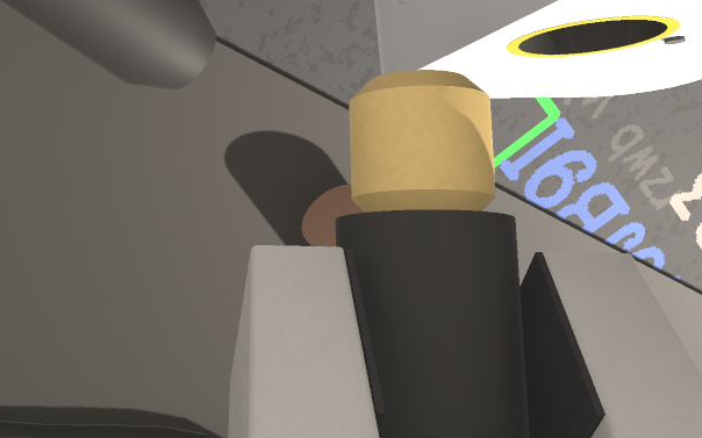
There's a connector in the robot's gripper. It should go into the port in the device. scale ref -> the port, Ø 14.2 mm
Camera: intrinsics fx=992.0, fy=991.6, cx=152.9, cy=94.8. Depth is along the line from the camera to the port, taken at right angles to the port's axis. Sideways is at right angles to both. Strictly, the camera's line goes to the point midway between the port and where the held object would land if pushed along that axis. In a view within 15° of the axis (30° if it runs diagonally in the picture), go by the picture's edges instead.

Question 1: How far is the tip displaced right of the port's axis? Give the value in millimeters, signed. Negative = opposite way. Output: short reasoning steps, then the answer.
Tip at (417, 81), port at (590, 37)
Gap along the axis ≈ 3.9 mm
Pushed straight in, it lands at (413, 44)
Its miss has a component of 176.7 px left
Scale that way ≈ 10.31 px/mm
Offset = 176.7 / 10.31 = 17.1 mm
Answer: -17.1
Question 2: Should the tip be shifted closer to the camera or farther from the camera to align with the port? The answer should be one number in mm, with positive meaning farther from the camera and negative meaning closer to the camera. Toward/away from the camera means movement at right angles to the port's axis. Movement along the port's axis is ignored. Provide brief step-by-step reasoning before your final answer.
Tip at (417, 81), port at (590, 37)
Gap along the axis ≈ 3.9 mm
Pushed straight in, it lands at (413, 44)
Its miss has a component of 15.2 px closer to the camera
Scale that way ≈ 2.12 px/mm
Offset = 15.2 / 2.12 = 7.2 mm
Answer: 7.2
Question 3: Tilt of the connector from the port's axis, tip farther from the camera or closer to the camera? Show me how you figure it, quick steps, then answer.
If it were straight, the connector would be seen about 79° from end-on
It's seen about 76° from end-on
Its tail end leans 79 - 76 = 3° closer to the camera, so its tip points farther from the camera
Answer: Farther
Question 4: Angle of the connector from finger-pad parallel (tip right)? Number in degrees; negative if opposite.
0
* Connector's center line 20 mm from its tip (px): (425, 281)
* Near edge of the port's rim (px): (594, 21)
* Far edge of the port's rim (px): (587, 52)
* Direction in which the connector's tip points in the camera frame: [0.02, -0.97, 0.23]
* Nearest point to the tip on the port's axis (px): (595, 74)
